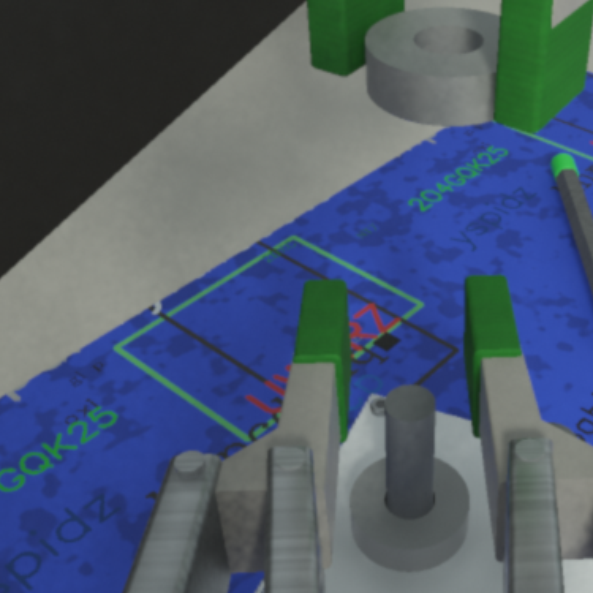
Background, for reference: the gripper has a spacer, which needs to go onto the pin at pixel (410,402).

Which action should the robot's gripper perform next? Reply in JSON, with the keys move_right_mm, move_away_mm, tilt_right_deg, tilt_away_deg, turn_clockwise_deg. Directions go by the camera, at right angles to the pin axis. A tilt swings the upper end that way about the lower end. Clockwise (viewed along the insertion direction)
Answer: {"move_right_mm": -6.6, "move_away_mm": -10.3, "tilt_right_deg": 0, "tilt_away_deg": 0, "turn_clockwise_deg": 0}
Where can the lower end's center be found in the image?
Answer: (447,87)
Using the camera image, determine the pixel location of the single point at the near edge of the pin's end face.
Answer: (409,421)
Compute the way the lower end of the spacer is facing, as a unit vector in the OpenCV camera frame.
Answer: [-0.02, 0.78, 0.63]
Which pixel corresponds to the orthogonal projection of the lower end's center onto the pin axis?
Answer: (411,113)
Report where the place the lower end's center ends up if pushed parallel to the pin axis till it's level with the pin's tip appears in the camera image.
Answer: (438,371)
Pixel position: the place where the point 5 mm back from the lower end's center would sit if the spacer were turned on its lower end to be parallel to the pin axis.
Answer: (448,62)
